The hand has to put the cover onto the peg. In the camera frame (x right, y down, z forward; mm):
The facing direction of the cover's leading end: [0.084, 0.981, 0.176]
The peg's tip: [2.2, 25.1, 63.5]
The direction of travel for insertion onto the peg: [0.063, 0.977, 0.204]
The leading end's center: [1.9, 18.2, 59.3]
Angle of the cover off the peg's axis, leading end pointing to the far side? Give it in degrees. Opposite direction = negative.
-2
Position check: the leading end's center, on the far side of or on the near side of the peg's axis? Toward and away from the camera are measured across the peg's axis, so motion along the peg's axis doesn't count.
Near side
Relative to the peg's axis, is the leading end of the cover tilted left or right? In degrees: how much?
1 degree right
